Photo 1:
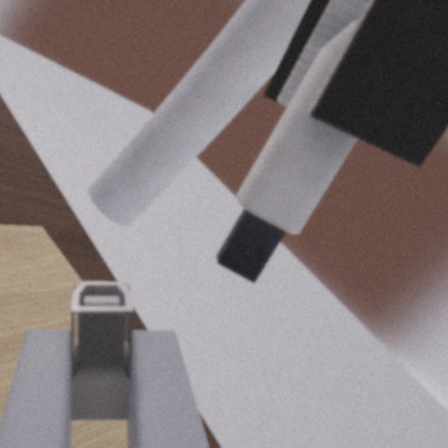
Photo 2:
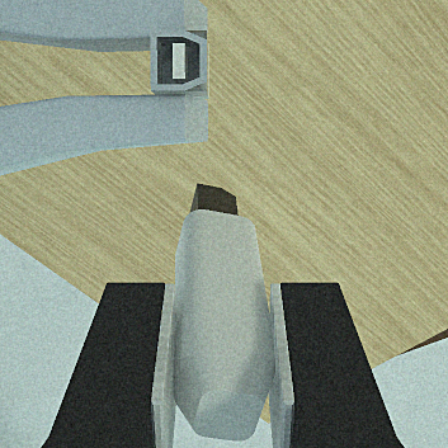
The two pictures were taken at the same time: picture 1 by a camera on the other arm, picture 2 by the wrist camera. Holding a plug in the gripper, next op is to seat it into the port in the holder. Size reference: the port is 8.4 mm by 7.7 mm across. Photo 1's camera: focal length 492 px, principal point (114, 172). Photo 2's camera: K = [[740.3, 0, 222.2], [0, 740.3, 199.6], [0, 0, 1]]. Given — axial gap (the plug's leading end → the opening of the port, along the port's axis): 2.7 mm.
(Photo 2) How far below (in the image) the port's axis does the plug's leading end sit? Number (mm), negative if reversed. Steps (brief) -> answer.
Tip at (212, 205), port at (178, 60)
Gap along the axis ≈ 2.7 mm
Pushed straight in, it lands at (212, 204)
Its miss has a component of 143.8 px toward the bottom of the picture
Scale that way ≈ 5.55 px/mm
Offset = 143.8 / 5.55 = 25.9 mm
Final answer: 25.9
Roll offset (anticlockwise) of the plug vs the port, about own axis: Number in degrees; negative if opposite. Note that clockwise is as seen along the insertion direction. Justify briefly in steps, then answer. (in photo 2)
Across its tip, its midline runs from (192, 201) to (231, 209)
Matched to the port, that would run from (191, 205) to (232, 205)
So it's rolled about 13° clockwise
Final answer: -13
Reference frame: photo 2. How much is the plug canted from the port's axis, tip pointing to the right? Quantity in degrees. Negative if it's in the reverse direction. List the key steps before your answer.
Tip at (212, 205)
50 mm back along its center line: (227, 415)
If it were straight, that would be at (206, 242)
The difference has a component of 20.5 px to the right
At about 8.65 px/mm, that's 20.5 / 8.65 = 2.4 mm
Its rear end leans asin(2.4 / 50) = 3° that way, so its tip points to the left
Final answer: -3
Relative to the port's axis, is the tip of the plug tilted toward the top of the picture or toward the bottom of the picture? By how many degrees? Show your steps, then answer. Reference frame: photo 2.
Tip at (212, 205)
50 mm back along its center line: (227, 415)
If it were straight, that would be at (206, 242)
The difference has a component of 182.8 px toward the bottom of the picture
At about 8.51 px/mm, that's 182.8 / 8.51 = 21.5 mm
Its rear end leans asin(21.5 / 50) = 25° that way, so its tip points toward the top of the picture
Final answer: 25° up
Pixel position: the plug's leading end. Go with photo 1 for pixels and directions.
(233, 267)
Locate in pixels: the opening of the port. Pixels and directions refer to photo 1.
(102, 295)
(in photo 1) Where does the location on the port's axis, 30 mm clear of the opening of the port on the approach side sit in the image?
(105, 136)
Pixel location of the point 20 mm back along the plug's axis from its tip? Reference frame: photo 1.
(286, 179)
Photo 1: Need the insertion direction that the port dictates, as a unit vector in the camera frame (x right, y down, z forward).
[-0.03, 0.96, 0.29]
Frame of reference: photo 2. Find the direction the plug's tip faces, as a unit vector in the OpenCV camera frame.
[-0.05, -0.50, 0.87]
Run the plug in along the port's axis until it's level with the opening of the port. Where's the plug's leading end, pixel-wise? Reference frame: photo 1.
(232, 280)
